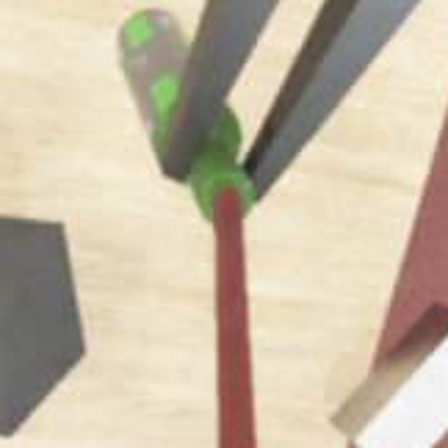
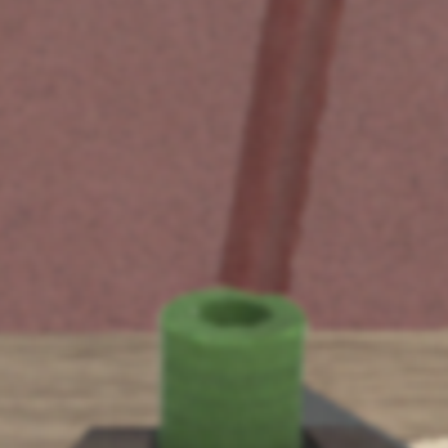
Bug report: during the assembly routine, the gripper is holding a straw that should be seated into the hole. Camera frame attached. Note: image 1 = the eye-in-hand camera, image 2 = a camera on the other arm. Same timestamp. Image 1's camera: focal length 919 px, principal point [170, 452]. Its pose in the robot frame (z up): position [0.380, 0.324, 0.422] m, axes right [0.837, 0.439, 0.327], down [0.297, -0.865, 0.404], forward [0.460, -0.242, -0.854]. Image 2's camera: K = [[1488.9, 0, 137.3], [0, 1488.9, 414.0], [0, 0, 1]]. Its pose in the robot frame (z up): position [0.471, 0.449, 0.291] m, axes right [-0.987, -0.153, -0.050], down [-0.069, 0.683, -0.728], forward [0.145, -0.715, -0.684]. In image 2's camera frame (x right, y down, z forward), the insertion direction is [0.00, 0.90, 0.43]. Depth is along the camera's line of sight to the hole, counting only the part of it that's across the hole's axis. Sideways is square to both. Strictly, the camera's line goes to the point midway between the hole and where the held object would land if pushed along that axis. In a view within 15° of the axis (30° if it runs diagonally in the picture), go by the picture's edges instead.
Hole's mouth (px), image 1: [227, 202]
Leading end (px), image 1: [227, 199]
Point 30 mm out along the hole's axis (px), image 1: [254, 258]
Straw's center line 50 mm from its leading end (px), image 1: [232, 317]
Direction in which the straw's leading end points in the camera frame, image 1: [0.02, -0.71, 0.70]
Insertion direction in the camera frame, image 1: [-0.17, -0.65, 0.74]
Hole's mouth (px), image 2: [233, 312]
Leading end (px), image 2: [252, 286]
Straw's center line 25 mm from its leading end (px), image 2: [298, 36]
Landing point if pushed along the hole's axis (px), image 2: [251, 320]
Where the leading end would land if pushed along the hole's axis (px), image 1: [224, 192]
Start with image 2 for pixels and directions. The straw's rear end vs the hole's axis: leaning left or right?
Right
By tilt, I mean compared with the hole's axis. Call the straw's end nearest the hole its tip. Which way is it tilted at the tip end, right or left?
left
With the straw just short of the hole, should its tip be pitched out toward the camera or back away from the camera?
Back away from the camera
